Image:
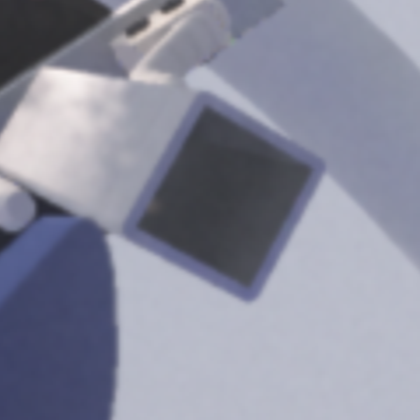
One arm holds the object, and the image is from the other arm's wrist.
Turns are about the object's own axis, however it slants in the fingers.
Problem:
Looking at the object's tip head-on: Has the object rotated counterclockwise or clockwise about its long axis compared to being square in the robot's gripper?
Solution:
counterclockwise

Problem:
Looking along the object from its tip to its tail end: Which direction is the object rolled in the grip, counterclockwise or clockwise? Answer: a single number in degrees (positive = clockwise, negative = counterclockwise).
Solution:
-26

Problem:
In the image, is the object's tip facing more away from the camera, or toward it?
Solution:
toward
